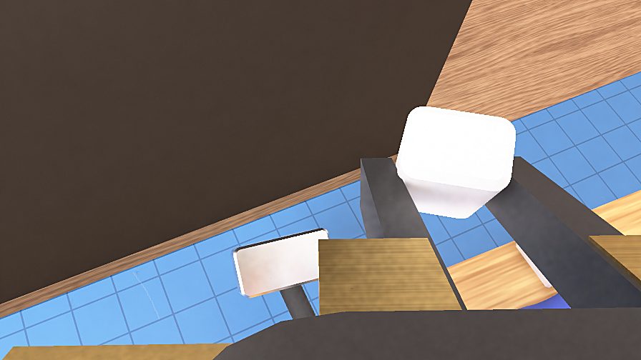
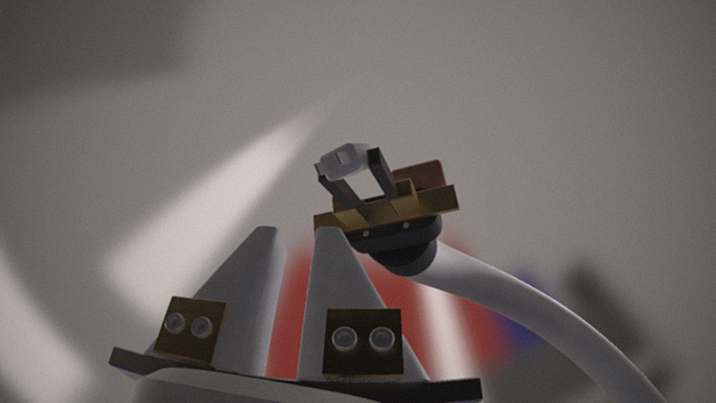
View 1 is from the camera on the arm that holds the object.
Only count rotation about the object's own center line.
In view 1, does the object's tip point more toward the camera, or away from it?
Away
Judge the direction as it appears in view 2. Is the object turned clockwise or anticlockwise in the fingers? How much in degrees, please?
11° anticlockwise
